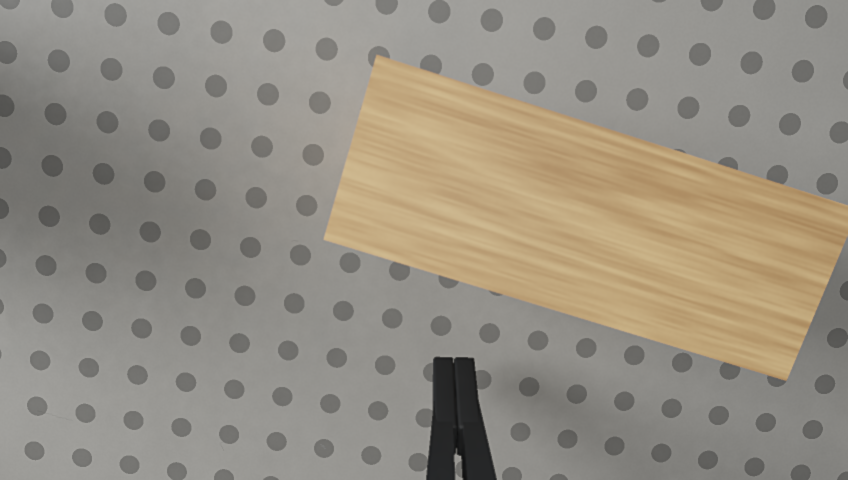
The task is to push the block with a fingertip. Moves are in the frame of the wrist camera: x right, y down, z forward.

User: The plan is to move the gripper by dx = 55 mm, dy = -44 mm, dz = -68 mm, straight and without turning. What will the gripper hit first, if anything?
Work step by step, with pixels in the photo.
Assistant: Path of the gripper's tip: (453, 370) to (767, 224)
Height above the table: 13 mm to 75 mm
After 45 mm, a finger hits the block at (584, 304).
Answer: The block
